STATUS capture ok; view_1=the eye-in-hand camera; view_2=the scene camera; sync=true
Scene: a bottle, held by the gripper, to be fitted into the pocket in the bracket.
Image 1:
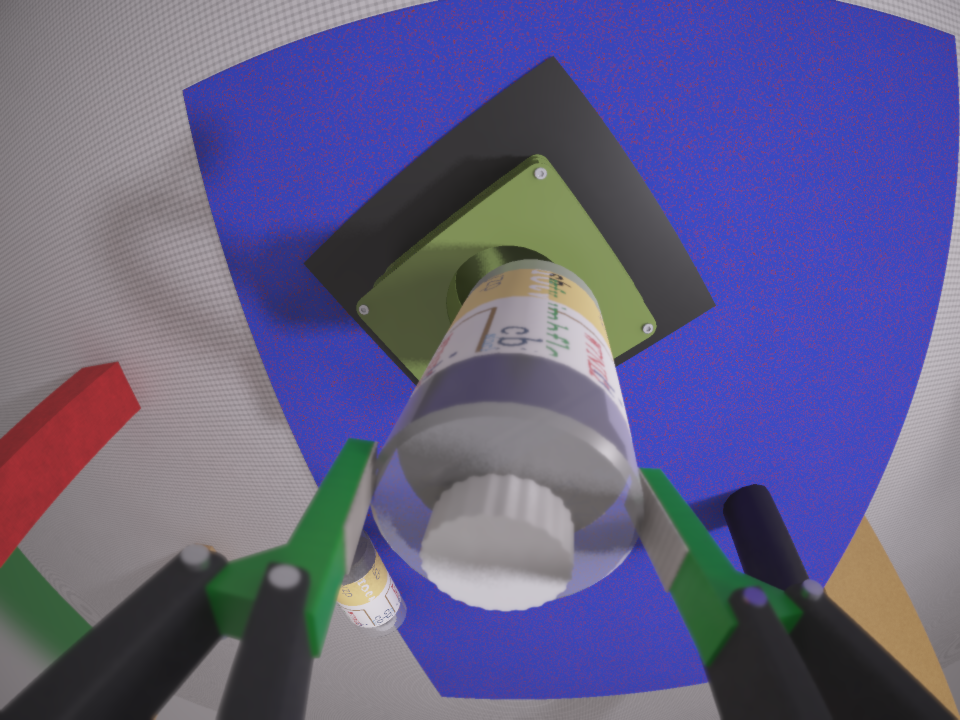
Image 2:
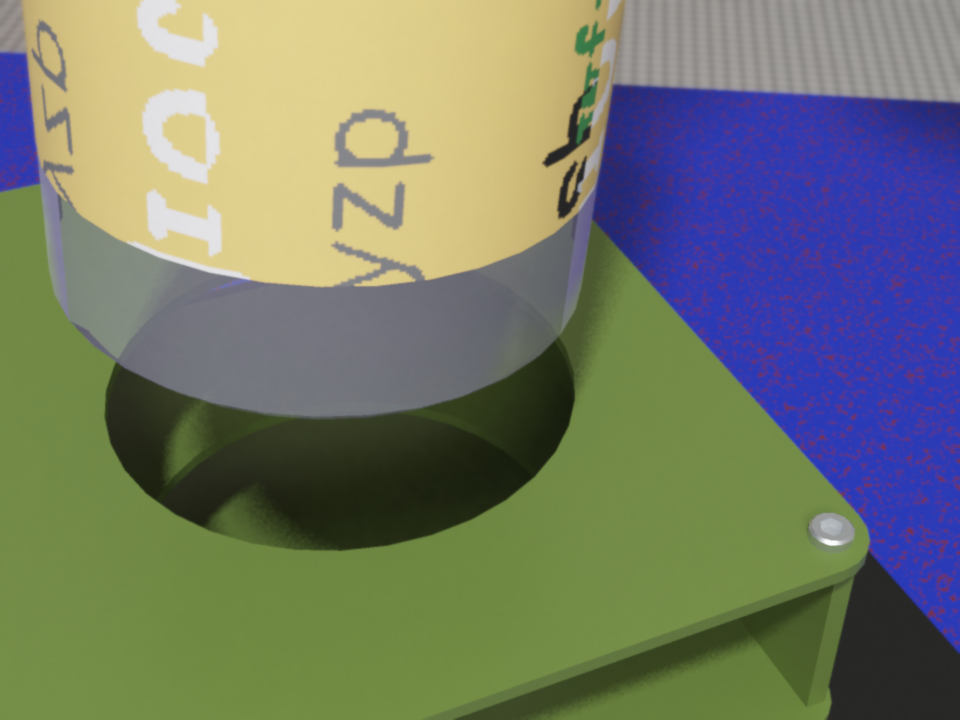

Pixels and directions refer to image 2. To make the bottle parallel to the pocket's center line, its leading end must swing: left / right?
Right
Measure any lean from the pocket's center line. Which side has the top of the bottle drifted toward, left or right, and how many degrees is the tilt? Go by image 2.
Right, 5°
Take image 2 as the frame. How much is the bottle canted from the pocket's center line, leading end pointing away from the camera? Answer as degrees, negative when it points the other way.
-1
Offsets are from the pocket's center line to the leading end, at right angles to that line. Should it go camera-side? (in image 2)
No.
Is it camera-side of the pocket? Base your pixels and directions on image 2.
Yes.
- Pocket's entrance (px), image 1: (509, 307)
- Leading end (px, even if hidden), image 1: (531, 327)
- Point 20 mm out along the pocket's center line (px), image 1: (507, 323)
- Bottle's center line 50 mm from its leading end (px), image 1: (524, 378)
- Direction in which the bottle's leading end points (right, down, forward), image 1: [0.15, -0.43, 0.89]
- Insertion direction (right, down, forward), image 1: [0.09, -0.49, 0.86]
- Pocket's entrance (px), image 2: (342, 381)
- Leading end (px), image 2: (320, 264)
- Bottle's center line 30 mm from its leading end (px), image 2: (326, 36)
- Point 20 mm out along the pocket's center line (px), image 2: (334, 264)
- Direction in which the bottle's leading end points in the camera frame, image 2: [-0.09, 0.80, 0.59]
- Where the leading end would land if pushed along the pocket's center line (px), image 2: (332, 436)
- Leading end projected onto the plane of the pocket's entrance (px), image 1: (531, 303)
